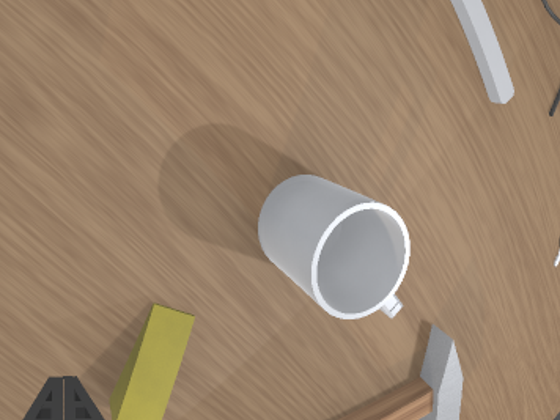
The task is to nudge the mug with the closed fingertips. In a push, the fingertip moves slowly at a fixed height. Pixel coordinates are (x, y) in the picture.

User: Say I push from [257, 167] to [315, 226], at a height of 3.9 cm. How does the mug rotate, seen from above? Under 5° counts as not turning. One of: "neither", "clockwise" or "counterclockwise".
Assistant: neither
